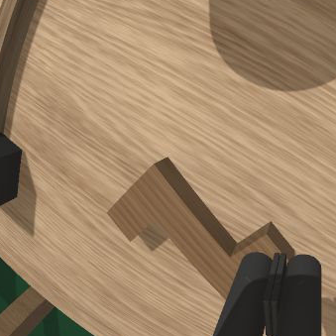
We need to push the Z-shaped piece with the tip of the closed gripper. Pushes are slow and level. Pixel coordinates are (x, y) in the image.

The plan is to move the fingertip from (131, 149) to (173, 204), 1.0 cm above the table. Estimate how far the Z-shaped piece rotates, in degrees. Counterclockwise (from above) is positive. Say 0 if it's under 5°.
0
